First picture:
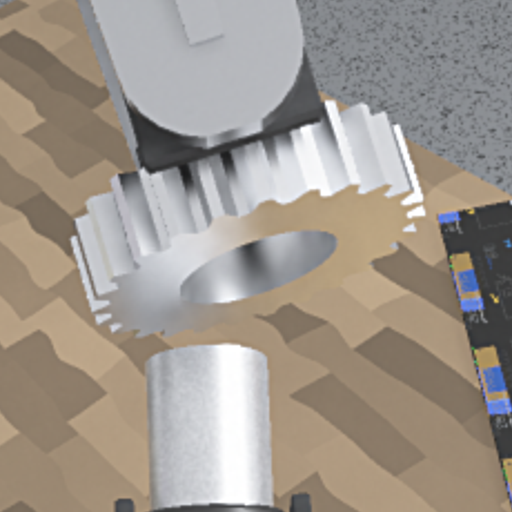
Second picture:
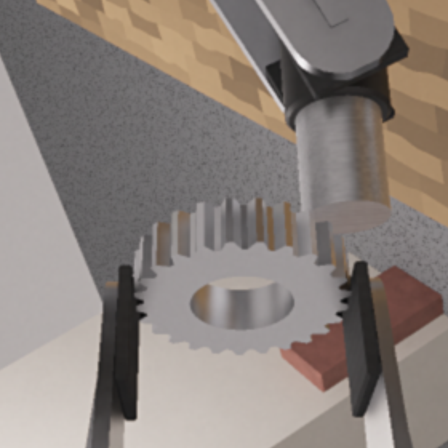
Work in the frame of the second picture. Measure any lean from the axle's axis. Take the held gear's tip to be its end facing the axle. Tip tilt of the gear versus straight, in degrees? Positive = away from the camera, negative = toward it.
+15°

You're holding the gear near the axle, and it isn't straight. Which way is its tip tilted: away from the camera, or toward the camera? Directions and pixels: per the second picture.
away

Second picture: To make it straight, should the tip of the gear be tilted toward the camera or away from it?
The tip should be tilted 15° toward the camera.

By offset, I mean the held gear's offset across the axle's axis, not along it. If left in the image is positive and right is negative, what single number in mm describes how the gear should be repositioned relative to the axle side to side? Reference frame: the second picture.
-17.4 mm

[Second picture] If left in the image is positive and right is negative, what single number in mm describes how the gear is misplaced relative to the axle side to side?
+17.4 mm

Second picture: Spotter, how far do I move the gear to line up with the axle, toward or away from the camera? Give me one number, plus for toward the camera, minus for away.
+4.5 mm

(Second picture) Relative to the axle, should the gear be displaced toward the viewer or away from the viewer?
Toward the viewer

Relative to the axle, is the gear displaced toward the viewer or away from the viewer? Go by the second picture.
Away from the viewer
